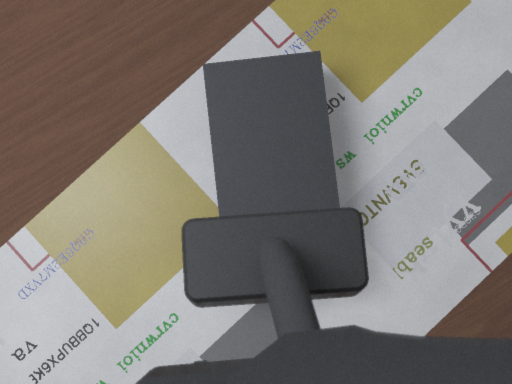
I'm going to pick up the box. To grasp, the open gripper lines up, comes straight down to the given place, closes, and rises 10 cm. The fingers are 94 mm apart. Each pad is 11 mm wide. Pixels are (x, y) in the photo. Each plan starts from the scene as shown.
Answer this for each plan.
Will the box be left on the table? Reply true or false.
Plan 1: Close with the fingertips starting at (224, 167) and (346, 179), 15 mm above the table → true
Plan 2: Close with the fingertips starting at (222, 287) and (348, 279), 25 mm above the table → false
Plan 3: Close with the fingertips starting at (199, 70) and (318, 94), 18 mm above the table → true
